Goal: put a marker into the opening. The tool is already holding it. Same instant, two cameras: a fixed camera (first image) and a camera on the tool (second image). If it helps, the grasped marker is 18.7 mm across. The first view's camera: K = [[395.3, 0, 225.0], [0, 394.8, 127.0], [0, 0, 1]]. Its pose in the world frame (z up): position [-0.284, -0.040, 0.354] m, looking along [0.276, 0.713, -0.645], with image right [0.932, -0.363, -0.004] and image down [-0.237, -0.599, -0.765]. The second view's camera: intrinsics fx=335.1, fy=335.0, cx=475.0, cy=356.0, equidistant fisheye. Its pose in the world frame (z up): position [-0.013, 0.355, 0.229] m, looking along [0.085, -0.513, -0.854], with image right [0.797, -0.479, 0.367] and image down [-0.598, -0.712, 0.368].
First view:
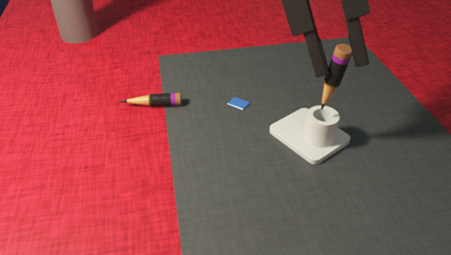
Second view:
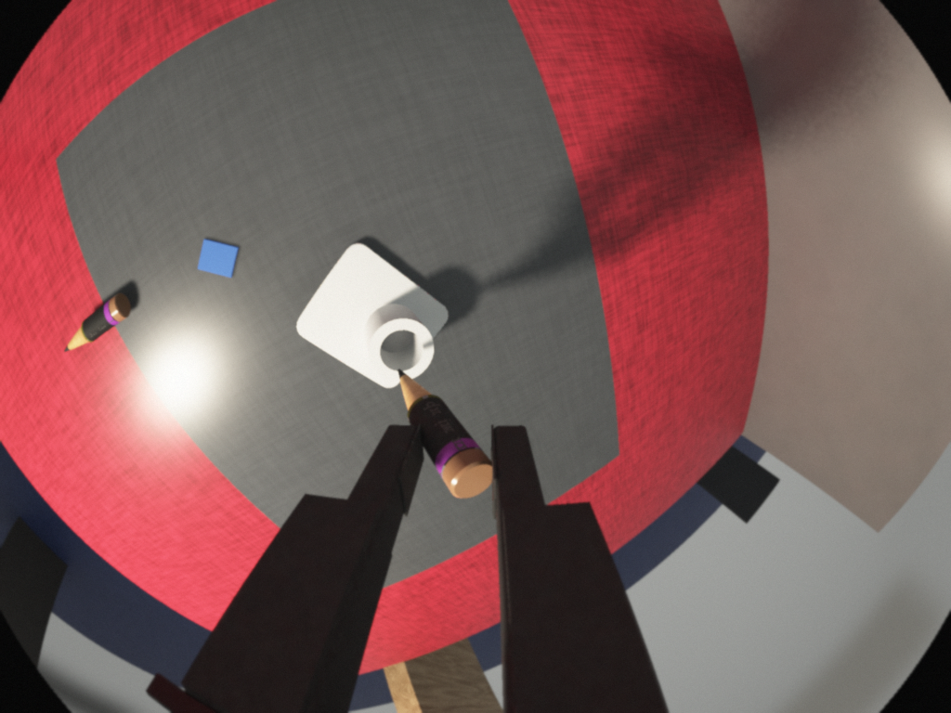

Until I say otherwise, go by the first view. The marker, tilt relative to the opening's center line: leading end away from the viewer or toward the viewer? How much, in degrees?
4° away
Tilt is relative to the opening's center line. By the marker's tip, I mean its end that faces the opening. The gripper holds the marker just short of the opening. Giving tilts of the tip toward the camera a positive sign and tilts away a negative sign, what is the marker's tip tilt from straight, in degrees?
-4°
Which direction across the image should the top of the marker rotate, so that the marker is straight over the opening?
Left
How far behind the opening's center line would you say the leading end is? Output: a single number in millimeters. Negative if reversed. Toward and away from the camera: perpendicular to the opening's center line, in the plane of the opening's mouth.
-6.6
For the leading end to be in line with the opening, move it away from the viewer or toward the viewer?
Away
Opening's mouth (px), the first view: [323, 115]
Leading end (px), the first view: [321, 109]
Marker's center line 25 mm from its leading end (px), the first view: [327, 93]
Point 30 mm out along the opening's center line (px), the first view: [327, 95]
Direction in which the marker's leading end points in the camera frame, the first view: [-0.10, 0.69, 0.71]
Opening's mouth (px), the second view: [401, 351]
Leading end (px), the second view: [399, 370]
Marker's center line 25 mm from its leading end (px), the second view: [413, 393]
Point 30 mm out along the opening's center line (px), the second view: [411, 371]
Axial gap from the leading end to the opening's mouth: 13.1 mm
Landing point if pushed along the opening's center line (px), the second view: [395, 361]
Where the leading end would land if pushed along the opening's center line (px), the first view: [320, 117]
